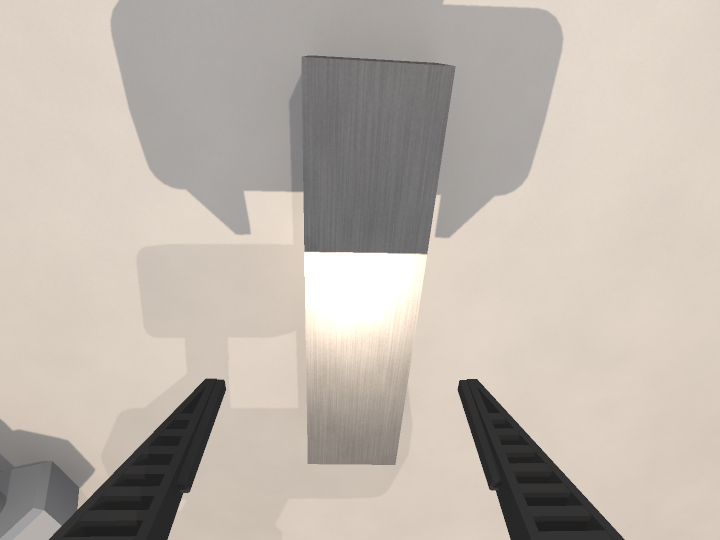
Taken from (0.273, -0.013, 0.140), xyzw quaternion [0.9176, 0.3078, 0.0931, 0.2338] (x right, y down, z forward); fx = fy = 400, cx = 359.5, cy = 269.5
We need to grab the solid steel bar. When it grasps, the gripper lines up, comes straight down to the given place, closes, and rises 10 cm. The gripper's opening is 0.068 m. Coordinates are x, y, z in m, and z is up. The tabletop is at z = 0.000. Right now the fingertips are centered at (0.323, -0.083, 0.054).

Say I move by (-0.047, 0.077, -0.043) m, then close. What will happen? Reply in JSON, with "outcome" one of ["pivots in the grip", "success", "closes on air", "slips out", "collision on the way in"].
{"outcome": "closes on air"}
